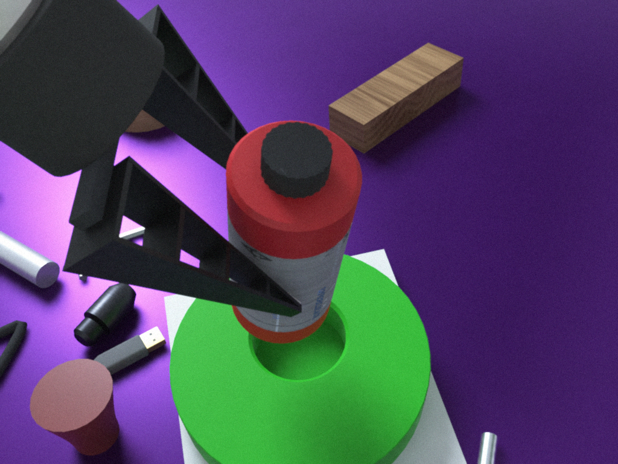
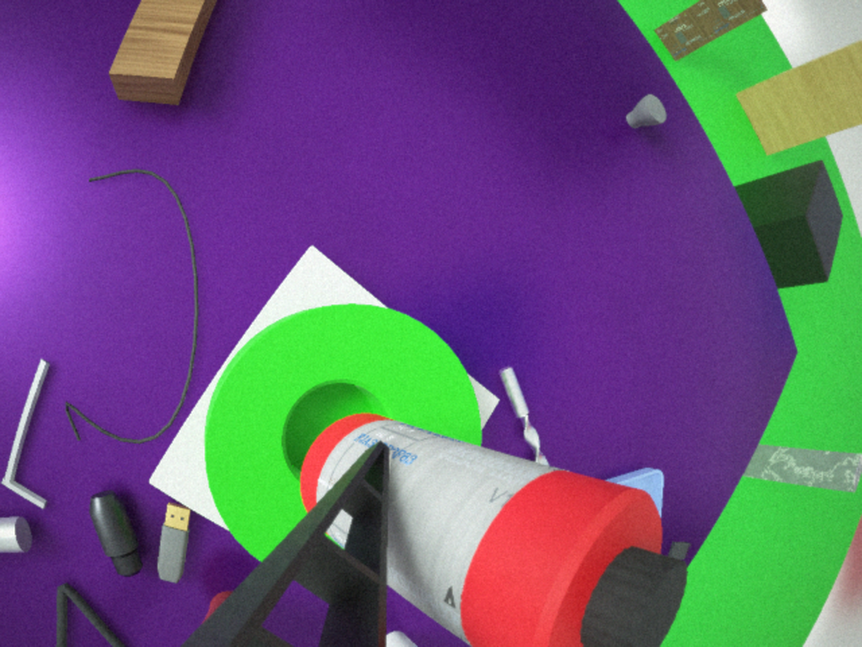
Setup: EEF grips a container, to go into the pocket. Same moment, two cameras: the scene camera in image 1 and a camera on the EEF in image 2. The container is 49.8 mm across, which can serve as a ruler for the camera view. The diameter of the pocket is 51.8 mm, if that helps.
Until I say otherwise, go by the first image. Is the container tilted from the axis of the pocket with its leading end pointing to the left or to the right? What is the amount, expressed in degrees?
6° left
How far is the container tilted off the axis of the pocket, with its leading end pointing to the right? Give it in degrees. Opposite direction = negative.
-6
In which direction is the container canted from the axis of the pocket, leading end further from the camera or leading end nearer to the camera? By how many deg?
7° further
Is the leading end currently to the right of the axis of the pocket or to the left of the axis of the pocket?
Left
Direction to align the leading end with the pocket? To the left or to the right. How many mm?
7.3 mm right
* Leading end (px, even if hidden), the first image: (280, 298)
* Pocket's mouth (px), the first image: (298, 334)
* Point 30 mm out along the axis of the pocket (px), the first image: (296, 306)
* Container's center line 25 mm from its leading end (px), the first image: (283, 275)
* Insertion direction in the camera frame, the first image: [0.04, 0.61, 0.79]
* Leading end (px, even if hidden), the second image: (358, 475)
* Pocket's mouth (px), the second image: (341, 439)
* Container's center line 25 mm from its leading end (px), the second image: (395, 496)
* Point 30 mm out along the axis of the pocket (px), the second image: (363, 456)
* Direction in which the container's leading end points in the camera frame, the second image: [-0.61, -0.01, 0.79]
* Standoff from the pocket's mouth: 38.8 mm
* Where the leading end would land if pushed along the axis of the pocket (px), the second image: (330, 450)
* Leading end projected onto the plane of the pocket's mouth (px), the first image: (285, 335)
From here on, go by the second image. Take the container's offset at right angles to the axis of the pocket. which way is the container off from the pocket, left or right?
left
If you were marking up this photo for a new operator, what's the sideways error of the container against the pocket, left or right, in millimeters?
Left, 5.3 mm
